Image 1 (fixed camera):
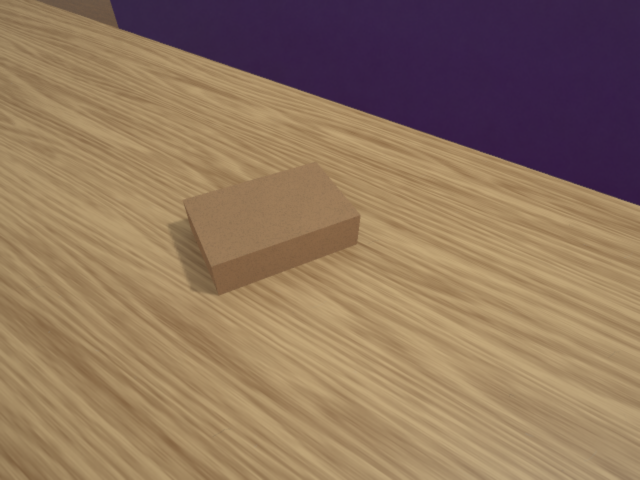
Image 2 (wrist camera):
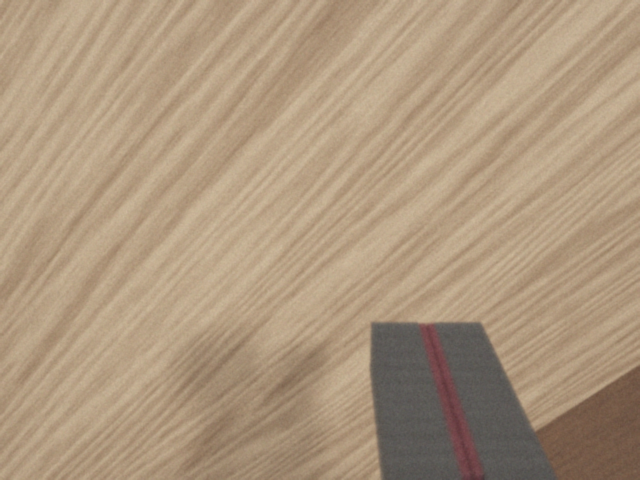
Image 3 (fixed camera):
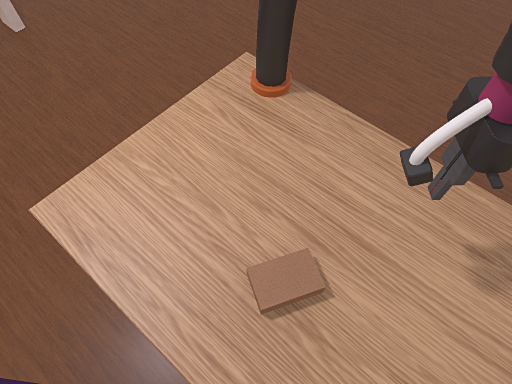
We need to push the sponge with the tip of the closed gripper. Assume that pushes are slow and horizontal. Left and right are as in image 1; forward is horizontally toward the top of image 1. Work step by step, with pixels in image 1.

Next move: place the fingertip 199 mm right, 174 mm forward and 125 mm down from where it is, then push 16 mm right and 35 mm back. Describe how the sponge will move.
Center of mass: (271, 222)
Path: (297, 167) to (317, 196)
Looking along the push, its line passes 42 mm left of the center of mass.
Pushing on the left turns it clockwise.
Answer: It slides, and turns clockwise by about 20° (seen from above).
